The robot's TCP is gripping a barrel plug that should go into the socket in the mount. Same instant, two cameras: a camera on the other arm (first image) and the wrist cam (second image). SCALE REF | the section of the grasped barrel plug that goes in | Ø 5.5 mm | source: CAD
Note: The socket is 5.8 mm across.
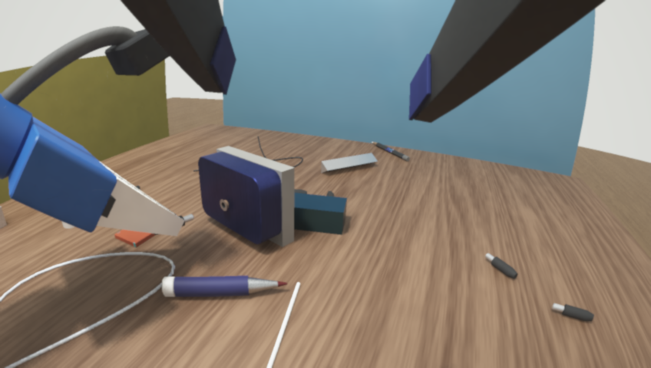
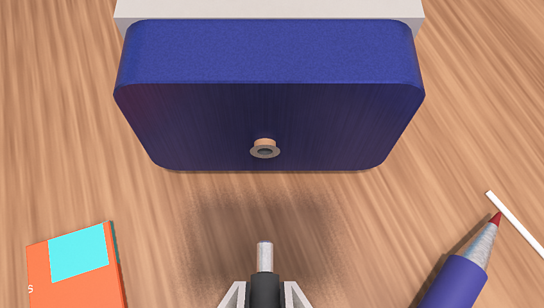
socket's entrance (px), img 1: (223, 205)
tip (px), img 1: (192, 216)
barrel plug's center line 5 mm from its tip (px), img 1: (188, 218)
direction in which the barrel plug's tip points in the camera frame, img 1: [0.64, -0.26, 0.72]
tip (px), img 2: (265, 241)
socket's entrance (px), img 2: (265, 151)
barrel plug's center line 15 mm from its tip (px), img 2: (265, 288)
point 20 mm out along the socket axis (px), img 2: (265, 201)
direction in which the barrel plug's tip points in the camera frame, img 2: [0.00, -0.90, 0.44]
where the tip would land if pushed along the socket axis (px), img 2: (265, 151)
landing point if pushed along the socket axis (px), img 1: (223, 205)
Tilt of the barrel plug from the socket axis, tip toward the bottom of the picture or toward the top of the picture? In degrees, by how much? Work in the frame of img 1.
0°
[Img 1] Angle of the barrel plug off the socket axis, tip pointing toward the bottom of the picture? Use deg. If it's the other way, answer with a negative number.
0
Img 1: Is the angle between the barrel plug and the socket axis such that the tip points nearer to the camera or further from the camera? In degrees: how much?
0°
